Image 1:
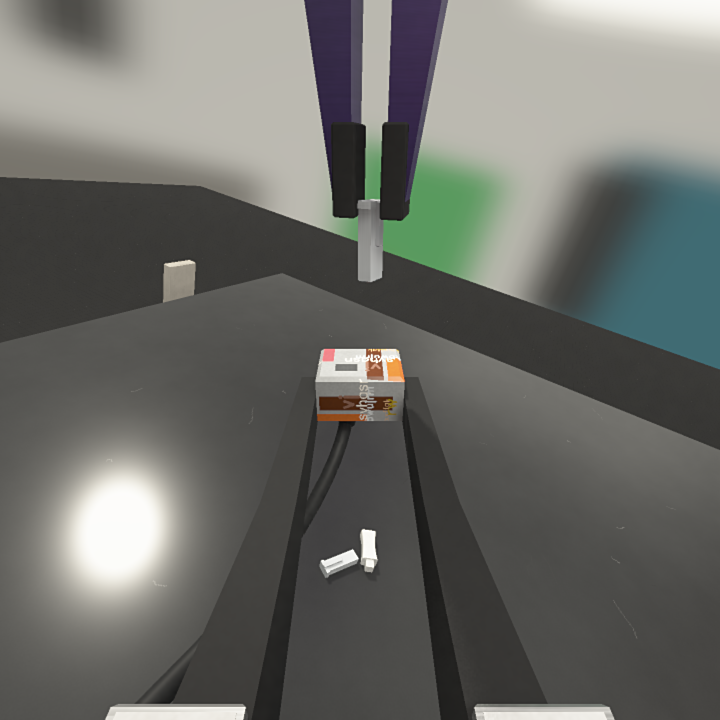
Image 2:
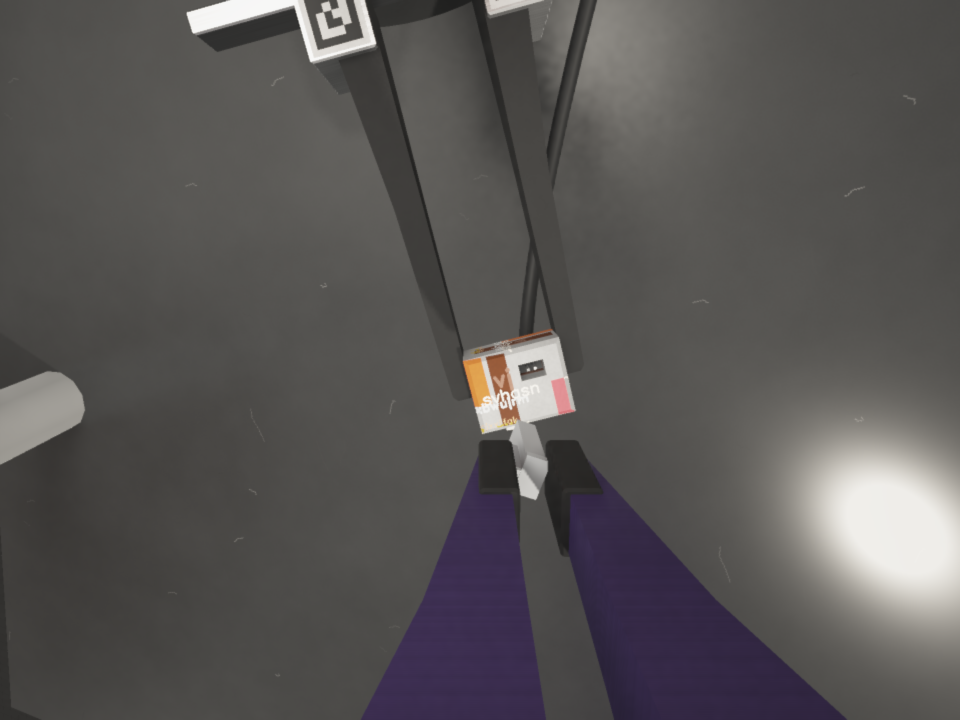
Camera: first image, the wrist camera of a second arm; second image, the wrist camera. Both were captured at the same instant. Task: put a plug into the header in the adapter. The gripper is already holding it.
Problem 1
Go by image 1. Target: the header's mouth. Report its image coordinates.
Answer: (346, 367)

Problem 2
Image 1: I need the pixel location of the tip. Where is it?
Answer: (370, 279)

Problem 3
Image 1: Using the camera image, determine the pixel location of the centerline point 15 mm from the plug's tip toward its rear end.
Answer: (370, 229)

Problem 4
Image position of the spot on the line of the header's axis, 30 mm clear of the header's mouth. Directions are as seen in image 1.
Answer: (344, 276)

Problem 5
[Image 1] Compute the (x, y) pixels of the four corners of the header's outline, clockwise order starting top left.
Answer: (335, 364), (357, 364), (357, 371), (334, 371)

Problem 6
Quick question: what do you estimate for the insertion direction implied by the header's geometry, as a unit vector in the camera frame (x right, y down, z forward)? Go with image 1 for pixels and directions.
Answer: [0.00, 0.89, 0.45]

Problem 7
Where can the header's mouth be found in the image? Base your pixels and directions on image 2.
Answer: (532, 370)

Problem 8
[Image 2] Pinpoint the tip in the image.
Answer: (520, 434)

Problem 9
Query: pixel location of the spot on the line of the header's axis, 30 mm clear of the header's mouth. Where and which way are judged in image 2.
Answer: (546, 399)

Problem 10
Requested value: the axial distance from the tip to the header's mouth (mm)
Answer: 26.9

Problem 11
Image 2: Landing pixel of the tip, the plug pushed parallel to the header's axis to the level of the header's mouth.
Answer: (512, 402)

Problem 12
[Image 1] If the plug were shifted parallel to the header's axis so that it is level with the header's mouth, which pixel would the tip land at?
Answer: (369, 356)

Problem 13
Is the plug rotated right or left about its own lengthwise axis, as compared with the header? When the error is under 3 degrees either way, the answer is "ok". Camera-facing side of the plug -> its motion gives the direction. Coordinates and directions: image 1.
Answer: Right

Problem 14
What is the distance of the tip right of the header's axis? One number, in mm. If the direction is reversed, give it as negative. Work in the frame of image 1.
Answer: 7.7

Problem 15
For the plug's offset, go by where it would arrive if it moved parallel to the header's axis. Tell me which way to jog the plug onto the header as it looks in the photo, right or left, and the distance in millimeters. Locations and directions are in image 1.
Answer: Left, 7.7 millimeters

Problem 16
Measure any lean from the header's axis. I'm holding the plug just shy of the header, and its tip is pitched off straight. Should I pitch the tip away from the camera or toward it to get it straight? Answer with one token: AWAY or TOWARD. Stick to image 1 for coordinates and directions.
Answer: AWAY

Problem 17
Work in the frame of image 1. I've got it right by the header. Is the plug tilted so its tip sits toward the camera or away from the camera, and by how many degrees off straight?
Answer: Tip toward the camera, 2°

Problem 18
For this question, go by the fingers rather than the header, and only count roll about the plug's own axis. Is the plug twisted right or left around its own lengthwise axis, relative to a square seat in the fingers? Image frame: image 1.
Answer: Left

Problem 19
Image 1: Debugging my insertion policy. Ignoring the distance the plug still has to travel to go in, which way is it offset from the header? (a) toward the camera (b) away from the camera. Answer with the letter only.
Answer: b

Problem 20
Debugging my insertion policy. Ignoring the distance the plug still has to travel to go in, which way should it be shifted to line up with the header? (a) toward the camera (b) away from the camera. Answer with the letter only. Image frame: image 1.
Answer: a

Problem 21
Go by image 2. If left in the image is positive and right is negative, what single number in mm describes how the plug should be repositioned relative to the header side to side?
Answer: -8.3 mm

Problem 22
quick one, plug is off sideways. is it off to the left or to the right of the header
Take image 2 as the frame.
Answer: to the left
